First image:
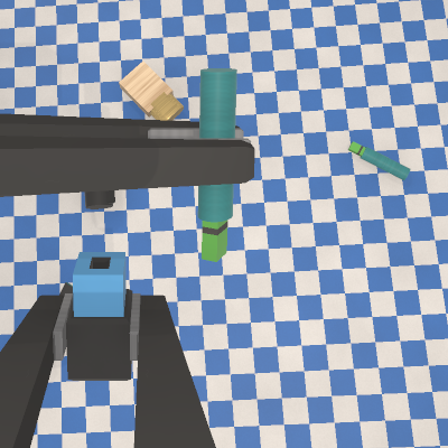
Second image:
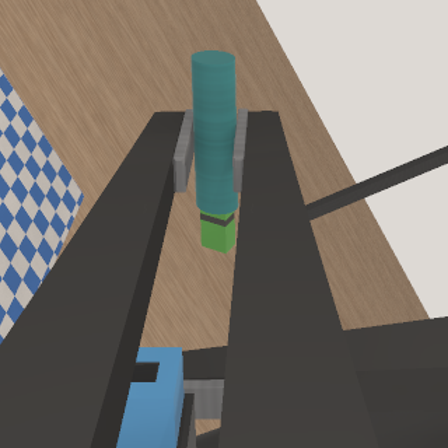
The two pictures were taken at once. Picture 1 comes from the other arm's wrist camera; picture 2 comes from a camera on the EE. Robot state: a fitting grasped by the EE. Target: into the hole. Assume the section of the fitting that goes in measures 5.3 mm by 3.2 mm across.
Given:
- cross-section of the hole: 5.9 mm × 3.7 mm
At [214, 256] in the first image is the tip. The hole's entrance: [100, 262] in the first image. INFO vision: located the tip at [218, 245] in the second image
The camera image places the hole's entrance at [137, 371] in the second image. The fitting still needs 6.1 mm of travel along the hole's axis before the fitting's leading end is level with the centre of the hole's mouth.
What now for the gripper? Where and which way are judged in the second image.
Twist the fitting 28 deg counterclockwise, as seen from its rear end. Shift the fitting 14.3 mm left and 21.6 mm to the near side. Then guide it straight in.

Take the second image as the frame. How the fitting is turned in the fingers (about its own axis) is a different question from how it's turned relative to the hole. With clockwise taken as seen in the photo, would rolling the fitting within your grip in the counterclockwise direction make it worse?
No

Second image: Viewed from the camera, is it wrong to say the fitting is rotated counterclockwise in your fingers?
Yes
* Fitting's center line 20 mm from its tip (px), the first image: [216, 157]
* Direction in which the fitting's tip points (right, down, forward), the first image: [0.00, 0.97, 0.23]
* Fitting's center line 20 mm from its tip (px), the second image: [215, 145]
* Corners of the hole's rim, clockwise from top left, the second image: [120, 363], [158, 362], [154, 380], [116, 381]
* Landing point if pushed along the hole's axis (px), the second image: [219, 275]
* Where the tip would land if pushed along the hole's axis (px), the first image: [213, 285]
